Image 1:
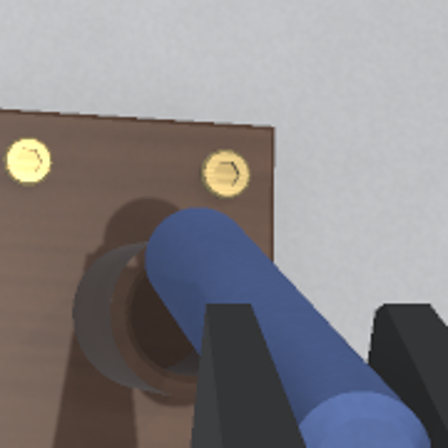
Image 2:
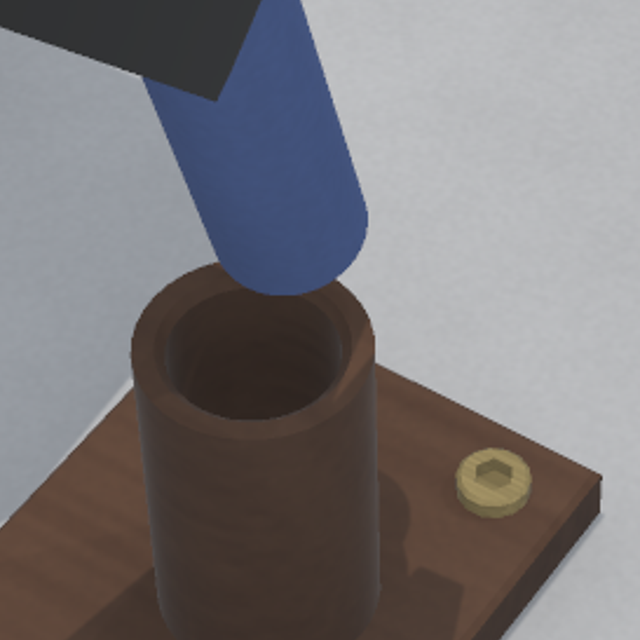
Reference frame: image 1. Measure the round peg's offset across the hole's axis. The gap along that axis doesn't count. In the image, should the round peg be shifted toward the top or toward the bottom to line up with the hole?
Toward the bottom
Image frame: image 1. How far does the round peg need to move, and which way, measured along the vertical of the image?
5.5 mm toward the bottom
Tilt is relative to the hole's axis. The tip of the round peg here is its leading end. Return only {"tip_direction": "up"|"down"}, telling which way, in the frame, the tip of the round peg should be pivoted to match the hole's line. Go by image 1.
{"tip_direction": "down"}
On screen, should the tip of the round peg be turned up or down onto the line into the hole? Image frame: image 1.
down
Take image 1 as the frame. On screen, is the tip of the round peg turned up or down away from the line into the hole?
up
